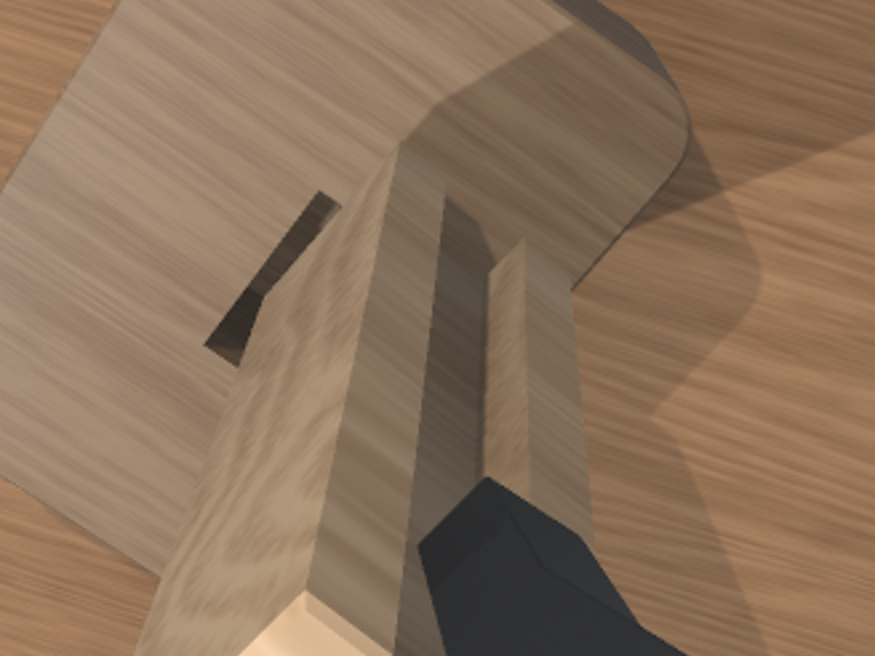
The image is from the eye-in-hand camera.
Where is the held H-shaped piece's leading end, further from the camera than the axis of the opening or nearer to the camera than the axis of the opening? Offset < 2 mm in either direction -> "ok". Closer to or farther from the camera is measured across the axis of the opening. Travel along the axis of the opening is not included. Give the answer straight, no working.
Nearer

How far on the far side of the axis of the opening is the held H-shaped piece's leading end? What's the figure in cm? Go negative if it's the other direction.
-1.07
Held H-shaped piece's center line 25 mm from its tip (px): x=403, y=347
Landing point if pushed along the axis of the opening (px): x=412, y=263
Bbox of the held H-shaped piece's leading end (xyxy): [278, 160, 553, 398]
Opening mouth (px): x=342, y=325

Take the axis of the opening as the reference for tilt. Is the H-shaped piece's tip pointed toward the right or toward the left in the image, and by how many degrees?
Toward the right, 3.4°

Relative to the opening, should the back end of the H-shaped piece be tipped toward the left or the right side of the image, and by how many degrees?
Toward the right side, 3.4 degrees
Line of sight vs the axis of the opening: 22.3°
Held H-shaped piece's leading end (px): x=413, y=283
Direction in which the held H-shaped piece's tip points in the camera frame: [0.25, -0.45, 0.86]
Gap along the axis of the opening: 0.90 cm

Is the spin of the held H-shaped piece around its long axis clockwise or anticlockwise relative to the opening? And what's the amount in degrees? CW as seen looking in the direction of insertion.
Clockwise, 3.3°

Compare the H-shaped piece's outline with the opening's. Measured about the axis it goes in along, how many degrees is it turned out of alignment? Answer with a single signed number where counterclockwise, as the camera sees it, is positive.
-3.3 degrees
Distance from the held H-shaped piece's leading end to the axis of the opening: 1.52 cm
